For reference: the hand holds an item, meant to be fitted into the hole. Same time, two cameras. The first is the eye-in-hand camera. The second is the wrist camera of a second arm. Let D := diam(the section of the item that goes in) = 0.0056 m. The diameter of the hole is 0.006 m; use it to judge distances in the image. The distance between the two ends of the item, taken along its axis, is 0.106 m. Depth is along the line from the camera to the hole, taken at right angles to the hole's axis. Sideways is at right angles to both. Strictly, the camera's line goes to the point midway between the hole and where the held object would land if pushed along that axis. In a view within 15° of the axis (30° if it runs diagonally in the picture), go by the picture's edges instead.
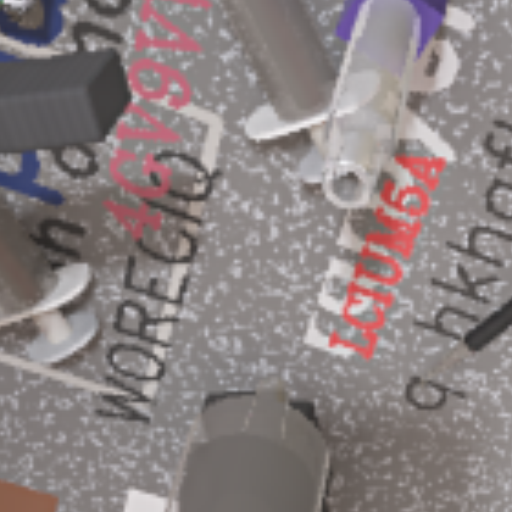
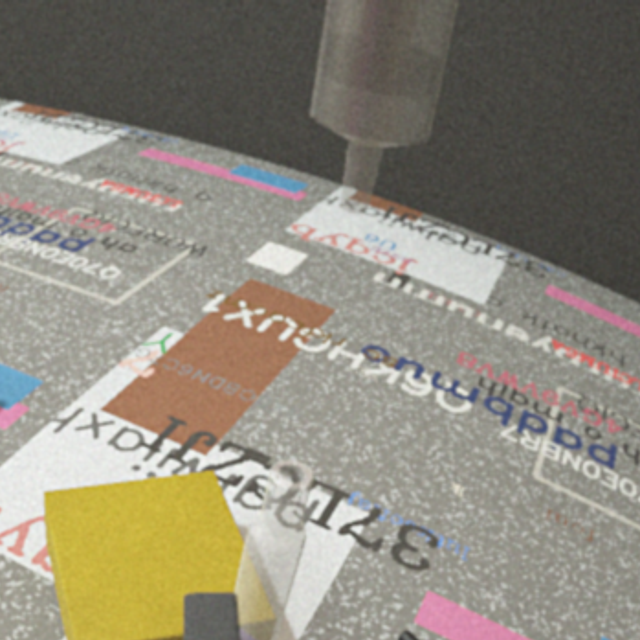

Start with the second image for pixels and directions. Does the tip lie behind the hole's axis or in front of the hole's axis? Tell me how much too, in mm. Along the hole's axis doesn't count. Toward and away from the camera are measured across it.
in front, 3 mm

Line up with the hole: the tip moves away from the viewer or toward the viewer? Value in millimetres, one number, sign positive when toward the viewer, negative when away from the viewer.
-3

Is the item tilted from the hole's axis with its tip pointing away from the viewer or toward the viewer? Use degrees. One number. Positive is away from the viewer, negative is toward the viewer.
-1

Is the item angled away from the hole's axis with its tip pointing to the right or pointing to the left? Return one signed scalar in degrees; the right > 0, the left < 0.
1

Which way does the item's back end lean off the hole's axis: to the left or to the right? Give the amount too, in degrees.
left, 1 deg
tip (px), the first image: x=274, y=390
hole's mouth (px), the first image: x=347, y=186
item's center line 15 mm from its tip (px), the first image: x=259, y=451
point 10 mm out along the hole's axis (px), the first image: x=340, y=214
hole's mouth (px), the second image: x=292, y=473
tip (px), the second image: x=353, y=209
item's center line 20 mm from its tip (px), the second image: x=375, y=97
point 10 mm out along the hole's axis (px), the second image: x=301, y=438
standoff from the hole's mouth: 63 mm
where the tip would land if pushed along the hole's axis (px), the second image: x=289, y=481
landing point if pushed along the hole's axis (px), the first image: x=331, y=183

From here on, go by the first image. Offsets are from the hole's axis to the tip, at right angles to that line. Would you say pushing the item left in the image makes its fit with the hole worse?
Yes

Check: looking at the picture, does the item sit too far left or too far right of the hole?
Too far left
